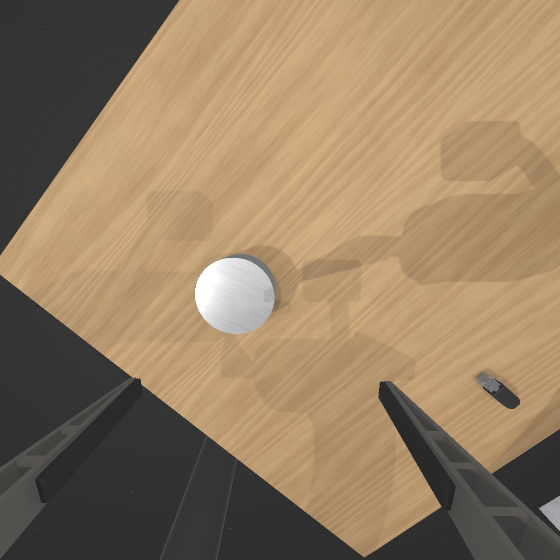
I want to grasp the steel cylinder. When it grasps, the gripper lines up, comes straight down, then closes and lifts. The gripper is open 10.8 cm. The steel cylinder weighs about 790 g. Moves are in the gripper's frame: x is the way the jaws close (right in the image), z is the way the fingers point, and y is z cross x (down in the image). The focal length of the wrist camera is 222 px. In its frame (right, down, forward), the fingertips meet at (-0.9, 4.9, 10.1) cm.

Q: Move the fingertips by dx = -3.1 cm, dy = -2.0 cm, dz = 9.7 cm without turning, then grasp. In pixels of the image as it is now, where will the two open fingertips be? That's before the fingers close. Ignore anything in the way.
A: (172, 289) and (297, 290)

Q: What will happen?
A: It's held firmly, and lifts cleanly.
